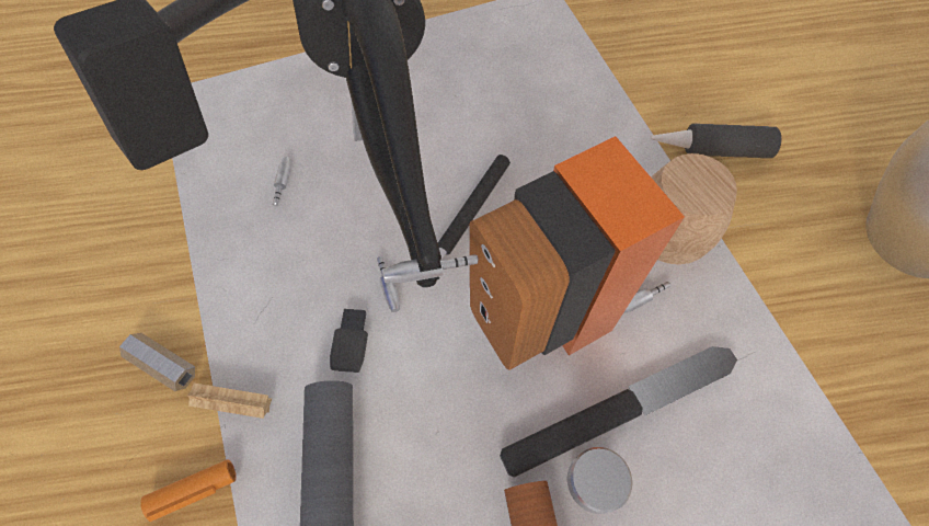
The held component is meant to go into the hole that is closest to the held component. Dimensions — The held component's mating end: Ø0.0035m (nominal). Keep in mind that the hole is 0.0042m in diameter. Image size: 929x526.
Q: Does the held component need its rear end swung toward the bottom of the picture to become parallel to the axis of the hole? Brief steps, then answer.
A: Tip at [477, 258]
30 mm back along its center line: [396, 273]
If it were straight, that would be at [403, 296]
The difference has a component of 23.7 px toward the top of the picture
At about 2.83 px/mm, that's 23.7 / 2.83 = 8.4 mm
Its rear end leans asin(8.4 / 30) = 16° that way, so its tip points toward the bottom of the picture
=> Yes
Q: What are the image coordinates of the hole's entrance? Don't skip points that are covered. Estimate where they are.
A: [487, 253]
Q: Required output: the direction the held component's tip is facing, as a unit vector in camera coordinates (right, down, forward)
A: [0.96, -0.17, 0.24]
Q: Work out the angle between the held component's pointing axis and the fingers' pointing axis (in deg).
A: 90°
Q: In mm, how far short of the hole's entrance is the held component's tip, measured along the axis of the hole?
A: 4.5 mm
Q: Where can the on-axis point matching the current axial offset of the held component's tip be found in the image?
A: [476, 259]
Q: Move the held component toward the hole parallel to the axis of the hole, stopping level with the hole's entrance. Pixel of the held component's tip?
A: [488, 253]
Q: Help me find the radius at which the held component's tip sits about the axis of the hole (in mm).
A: 1.8 mm
